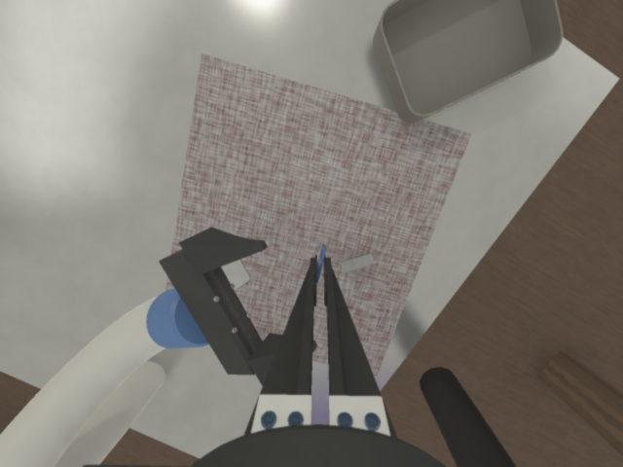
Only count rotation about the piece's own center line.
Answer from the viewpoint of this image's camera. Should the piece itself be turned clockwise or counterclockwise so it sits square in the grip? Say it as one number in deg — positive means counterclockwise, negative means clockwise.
13
